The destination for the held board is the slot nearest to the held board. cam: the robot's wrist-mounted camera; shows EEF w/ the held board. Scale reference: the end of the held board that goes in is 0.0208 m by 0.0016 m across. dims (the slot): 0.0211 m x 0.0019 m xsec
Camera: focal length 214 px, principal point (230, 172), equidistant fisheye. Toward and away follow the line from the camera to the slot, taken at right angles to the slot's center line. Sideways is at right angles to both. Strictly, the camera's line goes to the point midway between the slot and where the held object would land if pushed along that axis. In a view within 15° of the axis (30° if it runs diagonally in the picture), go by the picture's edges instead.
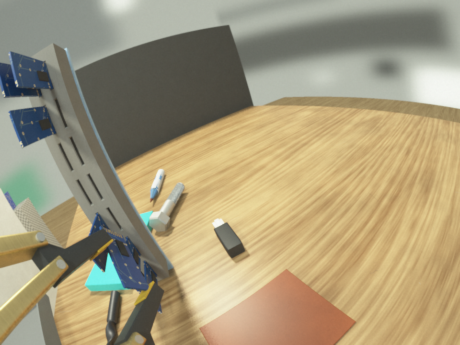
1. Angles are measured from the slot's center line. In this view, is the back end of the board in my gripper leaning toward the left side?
No
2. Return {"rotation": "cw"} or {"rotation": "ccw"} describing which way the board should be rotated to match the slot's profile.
{"rotation": "cw"}
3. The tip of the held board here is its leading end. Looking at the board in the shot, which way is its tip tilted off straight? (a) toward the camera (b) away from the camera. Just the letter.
a
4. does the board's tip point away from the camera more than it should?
no
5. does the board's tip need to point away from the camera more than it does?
yes
